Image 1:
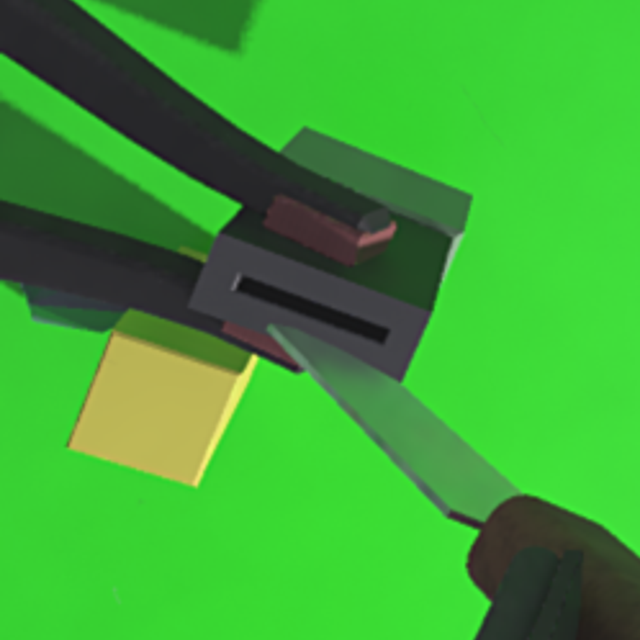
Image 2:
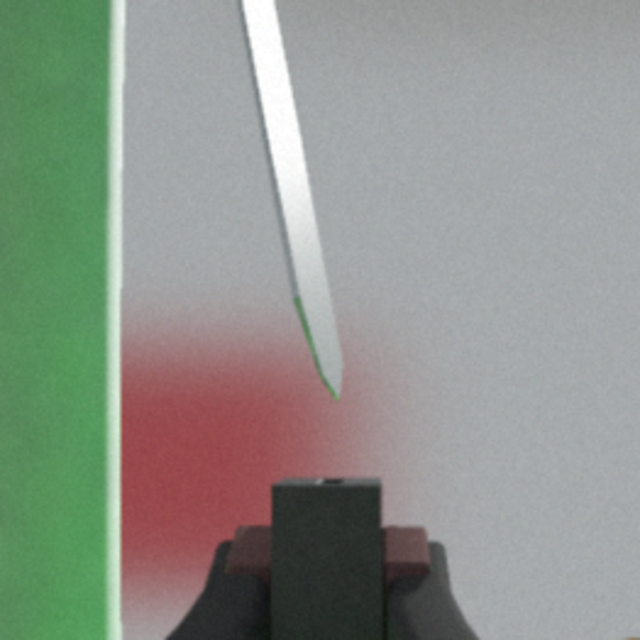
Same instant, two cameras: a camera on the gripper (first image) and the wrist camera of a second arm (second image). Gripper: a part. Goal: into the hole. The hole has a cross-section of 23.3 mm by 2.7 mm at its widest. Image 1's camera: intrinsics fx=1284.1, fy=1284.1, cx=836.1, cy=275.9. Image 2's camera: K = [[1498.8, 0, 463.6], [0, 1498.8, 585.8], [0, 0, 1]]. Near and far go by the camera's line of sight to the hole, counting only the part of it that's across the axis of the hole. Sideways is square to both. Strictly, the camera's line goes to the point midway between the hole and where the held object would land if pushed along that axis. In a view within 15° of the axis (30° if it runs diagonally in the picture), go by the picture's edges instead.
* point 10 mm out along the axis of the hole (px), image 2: (330, 402)
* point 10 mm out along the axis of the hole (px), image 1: (301, 331)
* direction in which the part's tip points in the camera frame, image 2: [0.20, 0.94, -0.28]
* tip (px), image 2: (329, 387)
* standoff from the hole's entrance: 0.0120 m
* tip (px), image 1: (320, 341)
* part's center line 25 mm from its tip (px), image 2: (297, 219)
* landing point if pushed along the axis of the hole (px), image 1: (332, 316)
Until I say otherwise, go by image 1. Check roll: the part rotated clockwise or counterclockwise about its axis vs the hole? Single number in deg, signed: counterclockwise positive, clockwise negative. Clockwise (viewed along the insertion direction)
-11
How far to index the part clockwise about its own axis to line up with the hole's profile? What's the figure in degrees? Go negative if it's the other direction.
-11
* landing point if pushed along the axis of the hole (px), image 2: (329, 480)
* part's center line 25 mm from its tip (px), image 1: (375, 395)
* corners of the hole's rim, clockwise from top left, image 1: (240, 274), (389, 329), (382, 344), (233, 290)
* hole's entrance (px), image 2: (330, 480)
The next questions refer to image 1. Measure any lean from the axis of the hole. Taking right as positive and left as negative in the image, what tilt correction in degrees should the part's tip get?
22°
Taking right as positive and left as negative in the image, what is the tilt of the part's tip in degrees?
-22°
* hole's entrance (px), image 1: (312, 310)
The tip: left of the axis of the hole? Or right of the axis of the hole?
right
